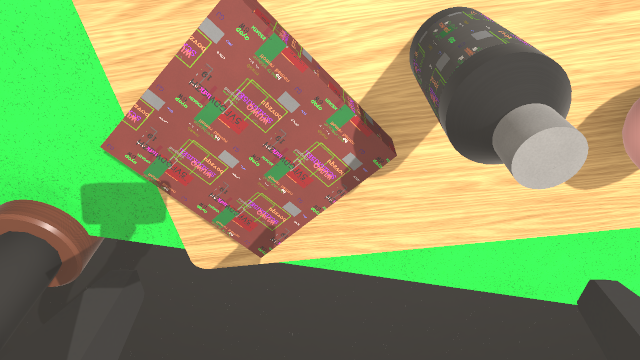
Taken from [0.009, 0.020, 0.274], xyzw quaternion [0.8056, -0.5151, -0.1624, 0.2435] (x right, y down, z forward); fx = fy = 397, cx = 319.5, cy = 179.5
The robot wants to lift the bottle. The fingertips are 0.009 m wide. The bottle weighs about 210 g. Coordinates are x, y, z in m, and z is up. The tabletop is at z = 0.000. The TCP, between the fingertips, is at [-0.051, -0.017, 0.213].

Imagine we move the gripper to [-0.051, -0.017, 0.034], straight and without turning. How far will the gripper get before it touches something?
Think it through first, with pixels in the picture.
Path of the gripper's tip: [362, 286] to [338, 51]
Height above the table: 0.213 m to 0.034 m
After 0.099 m, a finger hits the bottle at [514, 154].
Answer: About 0.099 m

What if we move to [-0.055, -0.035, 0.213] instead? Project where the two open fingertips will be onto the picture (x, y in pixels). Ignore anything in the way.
[215, 315] and [630, 323]

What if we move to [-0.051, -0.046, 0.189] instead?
[273, 246] and [613, 253]

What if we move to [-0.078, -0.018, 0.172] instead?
[174, 238] and [462, 244]

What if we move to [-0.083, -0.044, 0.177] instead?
[241, 281] and [518, 286]
